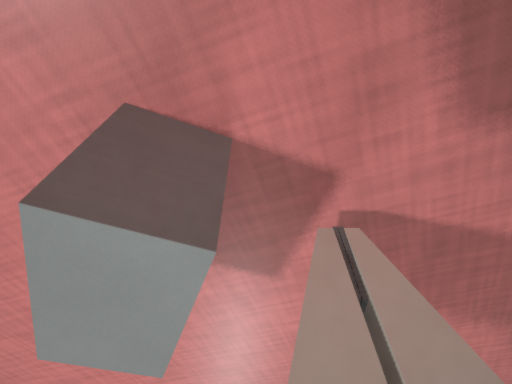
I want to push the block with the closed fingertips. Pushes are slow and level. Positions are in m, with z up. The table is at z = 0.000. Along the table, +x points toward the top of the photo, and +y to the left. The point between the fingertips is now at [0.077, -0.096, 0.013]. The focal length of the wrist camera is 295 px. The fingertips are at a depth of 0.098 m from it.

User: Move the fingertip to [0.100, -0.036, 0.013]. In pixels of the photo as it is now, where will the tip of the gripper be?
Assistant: [135, 186]

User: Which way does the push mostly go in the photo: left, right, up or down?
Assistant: left

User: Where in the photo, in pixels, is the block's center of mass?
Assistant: [143, 239]

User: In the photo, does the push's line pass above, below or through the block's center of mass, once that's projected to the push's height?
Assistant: Above it

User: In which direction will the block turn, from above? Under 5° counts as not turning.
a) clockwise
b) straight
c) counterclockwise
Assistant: c

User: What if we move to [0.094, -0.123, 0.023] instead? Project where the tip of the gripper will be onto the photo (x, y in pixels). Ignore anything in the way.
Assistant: [453, 226]

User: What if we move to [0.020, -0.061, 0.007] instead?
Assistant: [235, 323]

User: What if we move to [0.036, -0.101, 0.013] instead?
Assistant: [330, 313]

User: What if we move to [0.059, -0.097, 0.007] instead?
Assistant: [326, 264]

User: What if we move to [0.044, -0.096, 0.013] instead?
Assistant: [320, 301]
